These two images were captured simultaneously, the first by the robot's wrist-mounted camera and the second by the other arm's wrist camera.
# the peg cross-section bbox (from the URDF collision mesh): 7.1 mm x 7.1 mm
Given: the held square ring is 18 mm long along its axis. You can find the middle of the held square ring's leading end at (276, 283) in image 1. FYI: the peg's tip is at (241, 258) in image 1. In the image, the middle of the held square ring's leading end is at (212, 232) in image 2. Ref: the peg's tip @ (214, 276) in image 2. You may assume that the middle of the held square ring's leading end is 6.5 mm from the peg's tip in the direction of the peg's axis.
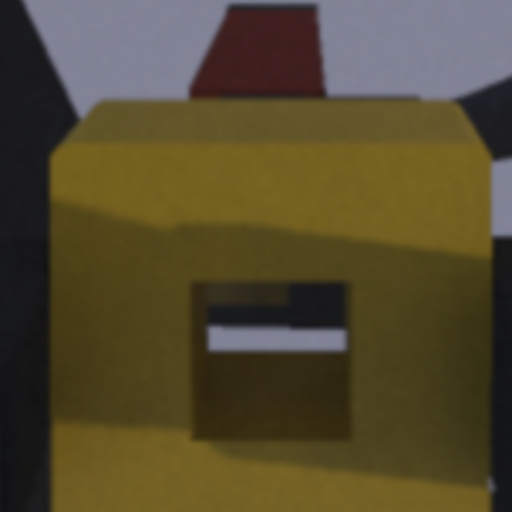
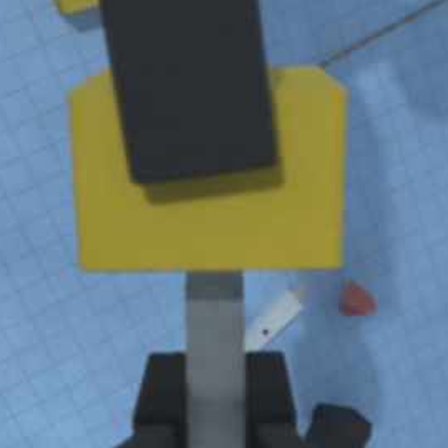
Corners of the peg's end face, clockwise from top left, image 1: (195, 212), (288, 212), (288, 304), (195, 304)
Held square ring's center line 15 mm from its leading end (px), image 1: (272, 346)
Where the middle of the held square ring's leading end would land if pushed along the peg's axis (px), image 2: (212, 284)
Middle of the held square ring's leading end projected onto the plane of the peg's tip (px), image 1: (277, 261)

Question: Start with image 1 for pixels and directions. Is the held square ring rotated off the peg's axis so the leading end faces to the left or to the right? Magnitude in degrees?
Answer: 0°

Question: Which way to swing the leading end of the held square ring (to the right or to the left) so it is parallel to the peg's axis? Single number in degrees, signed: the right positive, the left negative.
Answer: 0
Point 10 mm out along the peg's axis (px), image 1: (236, 293)
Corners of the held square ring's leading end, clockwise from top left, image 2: (112, 203), (313, 201), (344, 270), (76, 273)
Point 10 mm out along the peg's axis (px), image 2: (213, 197)

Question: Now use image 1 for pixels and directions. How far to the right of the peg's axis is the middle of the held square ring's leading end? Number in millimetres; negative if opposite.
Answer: 3

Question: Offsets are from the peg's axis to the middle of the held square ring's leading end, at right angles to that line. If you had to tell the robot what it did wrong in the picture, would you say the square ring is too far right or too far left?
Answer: I'd say it's too far right.

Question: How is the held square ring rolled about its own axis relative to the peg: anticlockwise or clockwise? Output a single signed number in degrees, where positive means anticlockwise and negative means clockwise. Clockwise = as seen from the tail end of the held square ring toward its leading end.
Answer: 0
